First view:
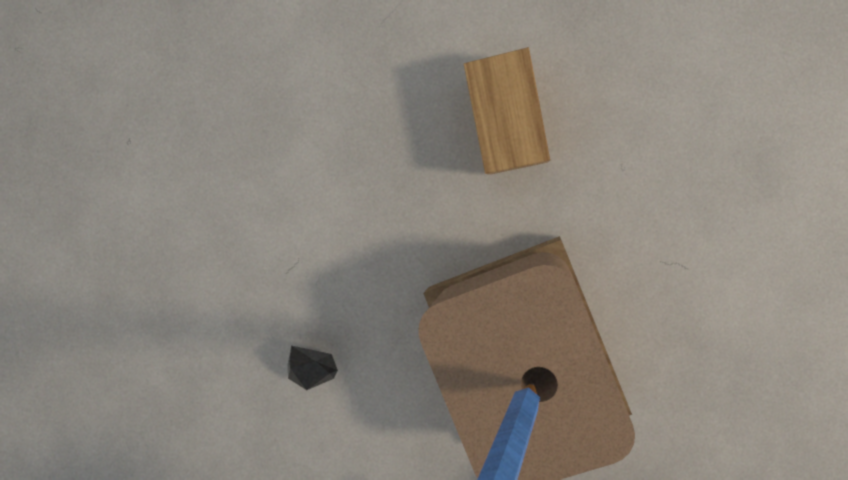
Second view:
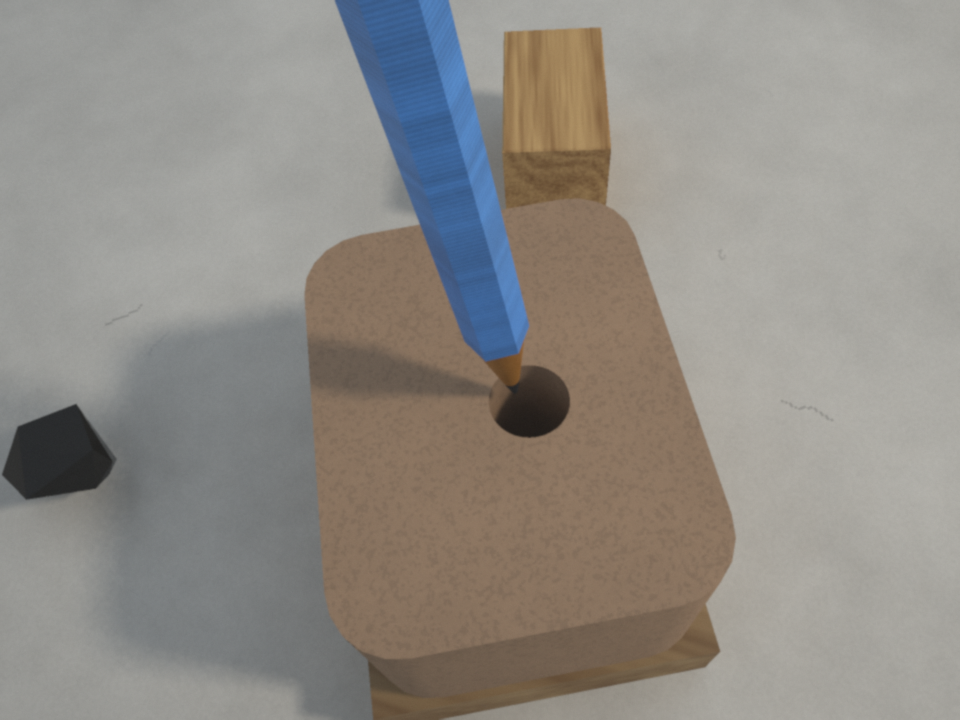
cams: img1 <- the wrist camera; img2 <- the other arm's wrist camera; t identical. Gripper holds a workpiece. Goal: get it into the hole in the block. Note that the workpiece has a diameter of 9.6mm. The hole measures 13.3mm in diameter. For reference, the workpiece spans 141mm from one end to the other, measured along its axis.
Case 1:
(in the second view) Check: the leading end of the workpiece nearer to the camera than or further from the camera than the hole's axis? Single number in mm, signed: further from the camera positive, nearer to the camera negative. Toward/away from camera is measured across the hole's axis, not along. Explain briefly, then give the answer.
The second view: leading end at (514, 391), hole at (529, 400)
The first view: leading end at (532, 384), hole at (539, 384)
Let g be the gap along the axis, d the offset away from the second view's camera, and s the offset to the right in the second view
s ≈ -2.2 mm
In the second view it looks 1.6 mm out along the axis: 0.46 g + 0.89 d + 0.02 s = 1.6
In the first view it looks 0.0 mm out along the axis: 0.33 g - 0.92 d - 0.19 s = 0.0
Solving: g = 1.6 mm, d = 1.0 mm
=> 1.0
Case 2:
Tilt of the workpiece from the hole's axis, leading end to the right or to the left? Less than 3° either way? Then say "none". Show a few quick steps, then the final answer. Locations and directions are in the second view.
Leading end at (514, 391)
50 mm back along its center line: (446, 171)
If it were straight, that would be at (498, 175)
The difference has a component of 52.2 px to the left
At about 9.14 px/mm, that's 52.2 / 9.14 = 5.7 mm
Its rear end leans asin(5.7 / 50) = 7° that way, so its leading end points to the right
=> right
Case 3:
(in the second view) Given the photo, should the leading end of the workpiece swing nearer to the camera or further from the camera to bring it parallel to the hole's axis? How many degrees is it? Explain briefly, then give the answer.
Leading end at (514, 391)
50 mm back along its center line: (446, 171)
If it were straight, that would be at (498, 175)
The difference has a component of 9.1 px further from the camera
At about 6.8 px/mm, that's 9.1 / 6.8 = 1.3 mm
Its rear end leans asin(1.3 / 50) = 1° that way, so its leading end points nearer to the camera
=> 1° further
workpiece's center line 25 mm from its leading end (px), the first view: (523, 409)
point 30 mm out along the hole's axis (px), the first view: (540, 416)
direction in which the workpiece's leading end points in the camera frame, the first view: [0.29, -0.10, 0.95]
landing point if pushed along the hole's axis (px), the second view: (515, 395)
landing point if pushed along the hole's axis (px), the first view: (532, 382)
